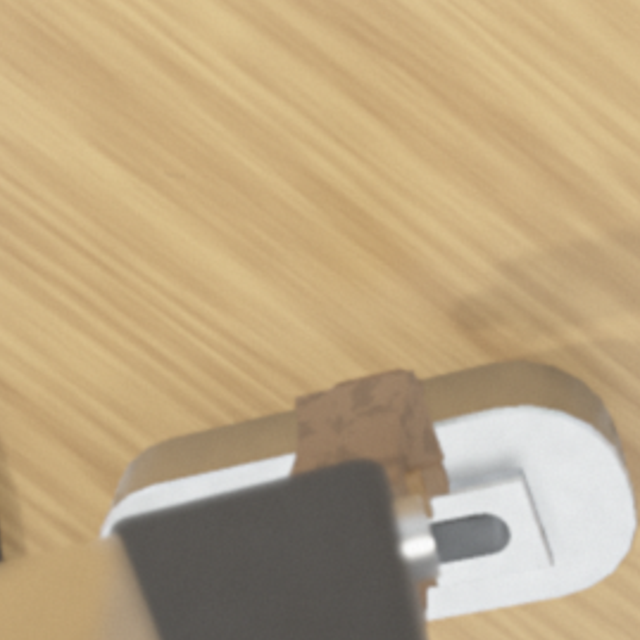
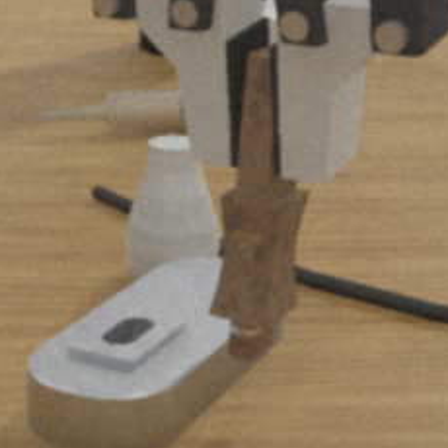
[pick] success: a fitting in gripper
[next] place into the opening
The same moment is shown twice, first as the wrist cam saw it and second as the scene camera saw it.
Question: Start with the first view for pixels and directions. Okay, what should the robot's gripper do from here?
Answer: Tilt the fitting's tail end 2.7° right and 2.5° farther from the camera, pivoting on its tip. Shift the fitting 9.6 mm right and 19.7 mm farther from the camera. Then guide it straight in.
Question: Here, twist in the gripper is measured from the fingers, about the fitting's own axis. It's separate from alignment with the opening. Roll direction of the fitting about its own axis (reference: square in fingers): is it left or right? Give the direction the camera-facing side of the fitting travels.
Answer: Left
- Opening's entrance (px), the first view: (457, 539)
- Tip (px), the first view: (374, 393)
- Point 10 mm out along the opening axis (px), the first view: (460, 601)
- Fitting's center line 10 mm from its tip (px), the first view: (366, 442)
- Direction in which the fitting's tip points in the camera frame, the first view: [0.20, -0.27, 0.94]
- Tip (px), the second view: (249, 348)
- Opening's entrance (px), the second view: (128, 330)
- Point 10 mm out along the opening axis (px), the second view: (129, 276)
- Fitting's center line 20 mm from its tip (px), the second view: (261, 235)
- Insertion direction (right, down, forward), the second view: [-0.02, 0.98, 0.20]
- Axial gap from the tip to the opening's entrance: 0.4 mm
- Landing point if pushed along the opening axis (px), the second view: (249, 350)
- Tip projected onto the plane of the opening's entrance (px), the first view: (374, 391)
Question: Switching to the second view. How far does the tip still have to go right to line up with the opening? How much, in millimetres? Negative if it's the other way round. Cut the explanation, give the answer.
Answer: -20.9
